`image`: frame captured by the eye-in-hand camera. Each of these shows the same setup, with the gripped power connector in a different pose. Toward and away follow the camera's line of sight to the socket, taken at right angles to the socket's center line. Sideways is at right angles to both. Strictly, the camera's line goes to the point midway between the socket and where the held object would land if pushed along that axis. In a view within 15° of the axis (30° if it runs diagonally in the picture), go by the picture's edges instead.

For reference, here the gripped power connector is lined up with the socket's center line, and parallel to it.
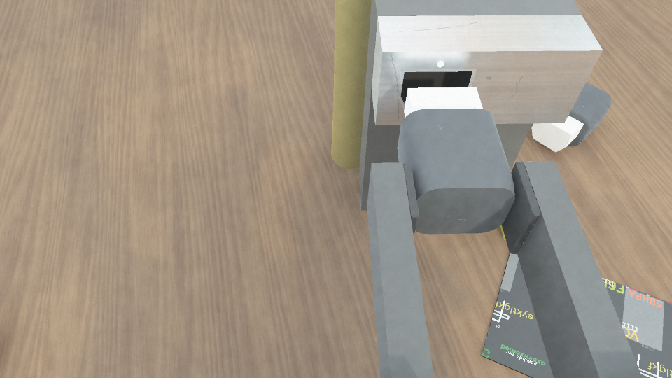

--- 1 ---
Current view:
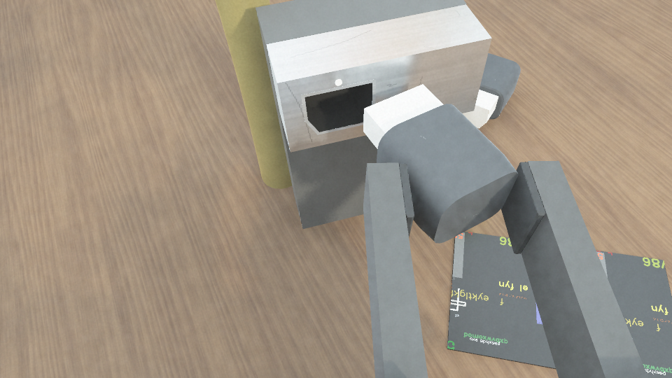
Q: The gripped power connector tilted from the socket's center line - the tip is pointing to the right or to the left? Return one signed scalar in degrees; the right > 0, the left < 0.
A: -14
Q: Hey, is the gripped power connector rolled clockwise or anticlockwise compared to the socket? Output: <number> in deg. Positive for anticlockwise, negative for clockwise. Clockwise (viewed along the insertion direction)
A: -2
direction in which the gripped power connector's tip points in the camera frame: [-0.49, -0.70, 0.53]

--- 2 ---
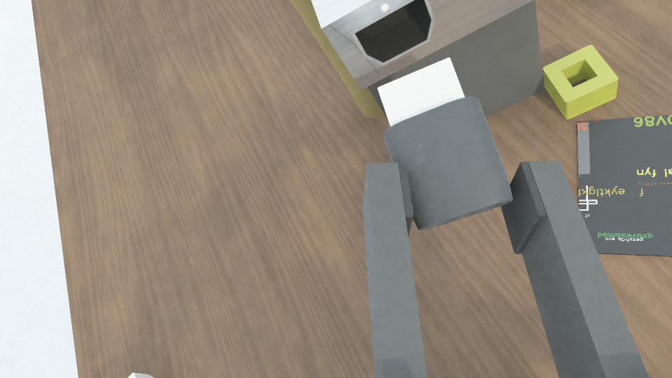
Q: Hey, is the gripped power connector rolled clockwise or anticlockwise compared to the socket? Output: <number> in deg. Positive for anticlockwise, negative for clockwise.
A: 0
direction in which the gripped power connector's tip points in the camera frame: [-0.29, -0.94, 0.18]

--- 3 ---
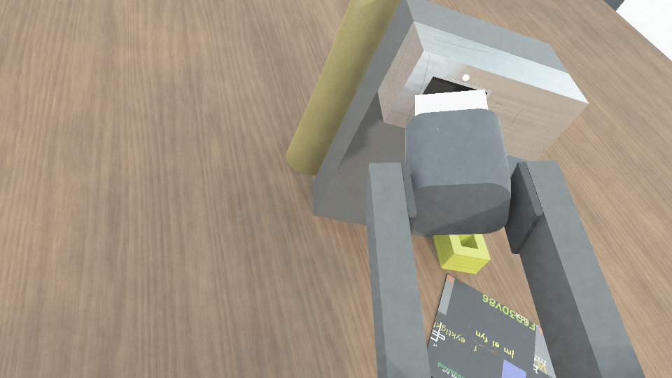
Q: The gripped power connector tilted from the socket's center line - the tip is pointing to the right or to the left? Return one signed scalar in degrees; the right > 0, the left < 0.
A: 9
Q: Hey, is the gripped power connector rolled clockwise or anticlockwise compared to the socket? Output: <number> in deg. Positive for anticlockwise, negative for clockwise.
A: 31
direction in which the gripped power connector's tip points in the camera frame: [0.10, -0.74, 0.66]
